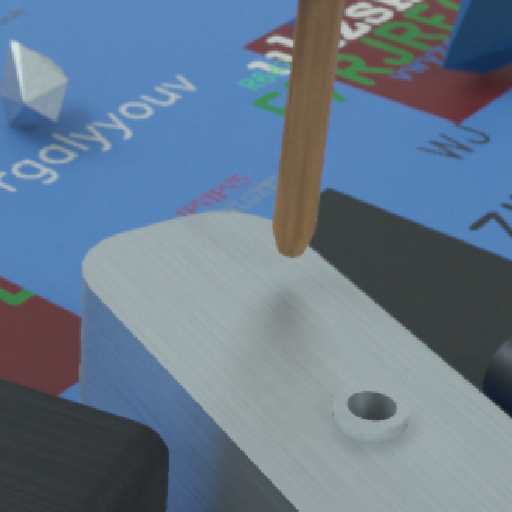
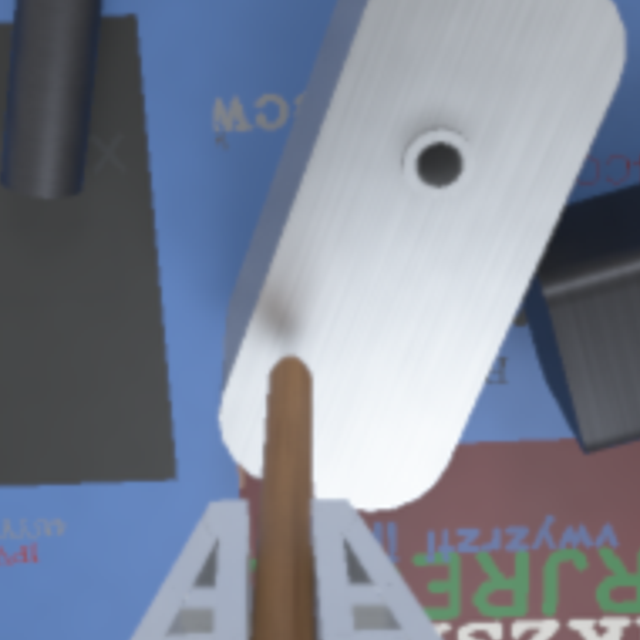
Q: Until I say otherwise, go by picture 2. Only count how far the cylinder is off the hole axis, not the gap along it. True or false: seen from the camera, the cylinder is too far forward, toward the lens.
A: False

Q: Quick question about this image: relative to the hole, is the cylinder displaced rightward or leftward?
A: It's displaced leftward.

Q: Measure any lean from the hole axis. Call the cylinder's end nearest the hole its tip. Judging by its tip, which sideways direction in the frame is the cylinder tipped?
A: Right

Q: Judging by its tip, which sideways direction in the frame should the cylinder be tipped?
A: Left
